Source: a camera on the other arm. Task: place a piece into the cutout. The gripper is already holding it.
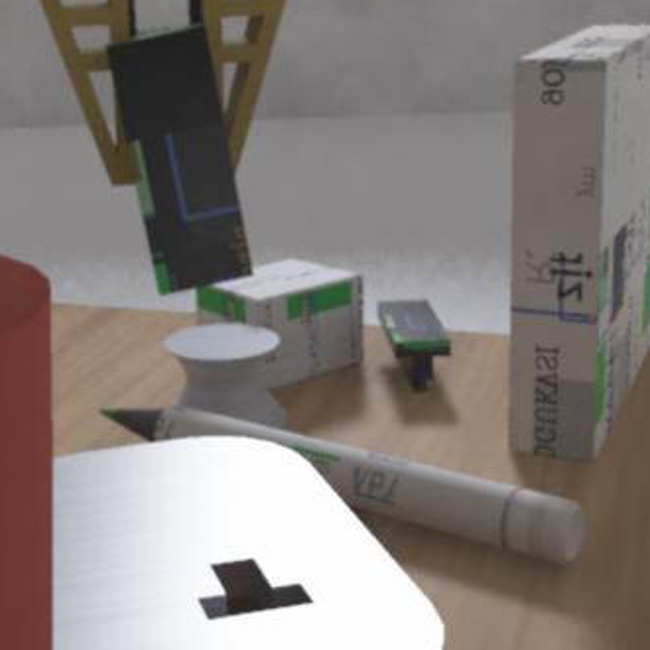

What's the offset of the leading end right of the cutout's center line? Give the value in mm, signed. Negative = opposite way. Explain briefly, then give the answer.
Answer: Leading end at (201, 273), cutout at (246, 585)
Gap along the axis ≈ 44.7 mm
Pushed straight in, it lands at (214, 553)
Its miss has a component of 29.9 px left
Scale that way ≈ 6.7 px/mm
Offset = 29.9 / 6.7 = 4.5 mm
Answer: -4.5
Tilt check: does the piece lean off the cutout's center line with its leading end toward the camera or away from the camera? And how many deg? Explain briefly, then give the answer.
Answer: If it were straight, the piece would be seen about 75° from end-on
It's seen about 74° from end-on
Its upper end leans 75 - 74 = 1° toward the camera, so its leading end points away from the camera
Answer: Away, 1°
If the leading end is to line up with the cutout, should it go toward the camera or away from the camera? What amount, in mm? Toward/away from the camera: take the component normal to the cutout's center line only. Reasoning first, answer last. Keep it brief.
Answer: Leading end at (201, 273), cutout at (246, 585)
Gap along the axis ≈ 44.7 mm
Pushed straight in, it lands at (214, 553)
Its miss has a component of 32.3 px away from the camera
Scale that way ≈ 3.27 px/mm
Offset = 32.3 / 3.27 = 9.9 mm
Answer: Toward, 9.9 mm
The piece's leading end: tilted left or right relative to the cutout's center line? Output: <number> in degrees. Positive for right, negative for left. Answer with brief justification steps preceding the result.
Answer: Leading end at (201, 273)
30 mm back along its center line: (160, 70)
If it were straight, that would be at (191, 65)
The difference has a component of 32.0 px left
At about 7.2 px/mm, that's 32.0 / 7.2 = 4.4 mm
Its upper end leans asin(4.4 / 30) = 8° that way, so its leading end points right
Answer: 8
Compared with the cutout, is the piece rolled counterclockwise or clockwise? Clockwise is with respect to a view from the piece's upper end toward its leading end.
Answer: Clockwise
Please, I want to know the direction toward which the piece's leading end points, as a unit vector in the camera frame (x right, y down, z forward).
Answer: [0.21, 0.94, 0.26]
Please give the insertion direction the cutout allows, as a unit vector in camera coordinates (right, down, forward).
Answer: [0.06, 0.97, 0.24]
